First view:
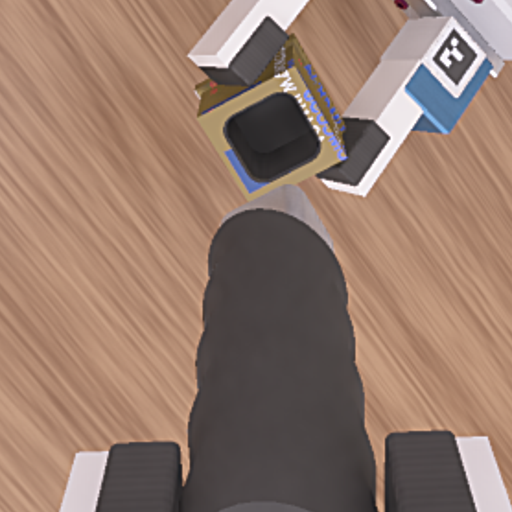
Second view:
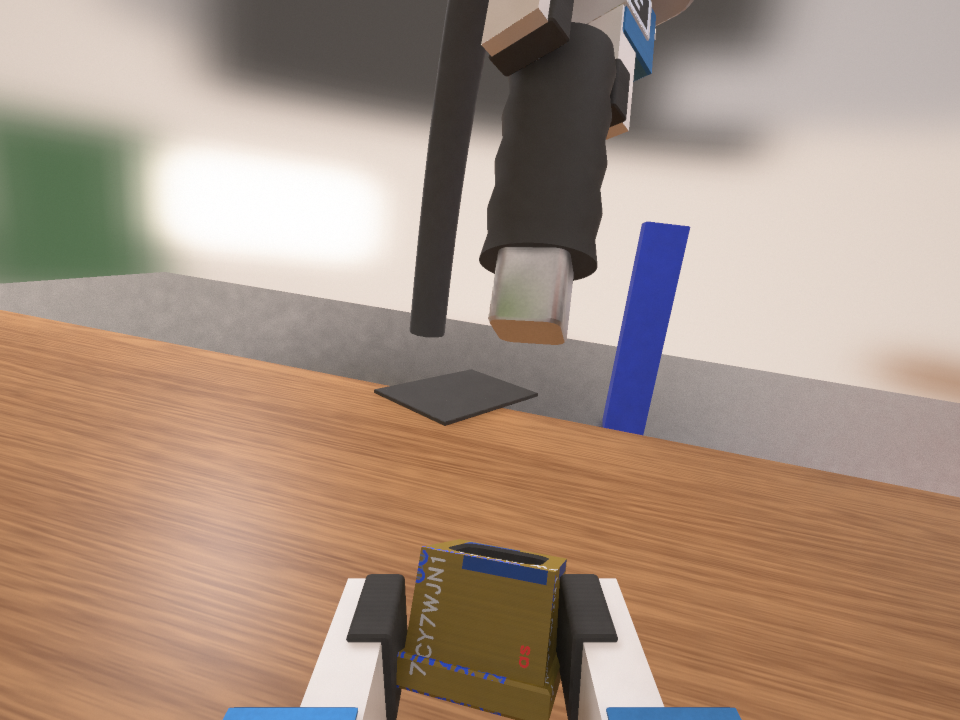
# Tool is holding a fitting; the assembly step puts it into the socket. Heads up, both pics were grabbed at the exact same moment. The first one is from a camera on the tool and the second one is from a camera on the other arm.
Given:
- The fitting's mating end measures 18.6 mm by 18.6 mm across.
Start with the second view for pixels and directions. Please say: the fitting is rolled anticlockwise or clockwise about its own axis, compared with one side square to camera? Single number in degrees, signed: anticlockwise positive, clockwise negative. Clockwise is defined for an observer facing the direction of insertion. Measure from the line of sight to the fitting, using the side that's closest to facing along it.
-11

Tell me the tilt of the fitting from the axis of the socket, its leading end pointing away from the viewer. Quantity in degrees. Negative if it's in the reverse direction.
0

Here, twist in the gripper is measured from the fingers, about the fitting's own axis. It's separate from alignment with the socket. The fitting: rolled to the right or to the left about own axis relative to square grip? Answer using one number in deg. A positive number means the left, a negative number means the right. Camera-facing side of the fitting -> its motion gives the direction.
-27

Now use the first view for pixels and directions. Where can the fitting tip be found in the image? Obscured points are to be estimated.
(276, 234)

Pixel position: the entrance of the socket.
(272, 138)

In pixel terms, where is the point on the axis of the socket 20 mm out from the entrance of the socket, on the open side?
(273, 169)

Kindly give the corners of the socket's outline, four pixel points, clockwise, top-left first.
(219, 124), (287, 88), (324, 152), (257, 186)

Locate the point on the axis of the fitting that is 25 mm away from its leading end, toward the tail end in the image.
(278, 300)

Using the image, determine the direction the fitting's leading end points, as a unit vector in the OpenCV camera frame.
[-0.04, -0.30, 0.95]

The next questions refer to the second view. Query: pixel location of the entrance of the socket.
(500, 553)

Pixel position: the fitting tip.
(528, 332)

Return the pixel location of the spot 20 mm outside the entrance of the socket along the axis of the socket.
(511, 465)

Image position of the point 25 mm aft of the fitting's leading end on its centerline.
(539, 244)

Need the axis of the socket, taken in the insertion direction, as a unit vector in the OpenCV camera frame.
[-0.14, 0.96, -0.24]

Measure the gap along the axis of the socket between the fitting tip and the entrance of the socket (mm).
53.5

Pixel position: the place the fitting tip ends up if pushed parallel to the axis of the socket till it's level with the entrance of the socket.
(499, 553)

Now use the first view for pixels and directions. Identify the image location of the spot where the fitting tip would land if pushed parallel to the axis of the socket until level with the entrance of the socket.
(273, 138)
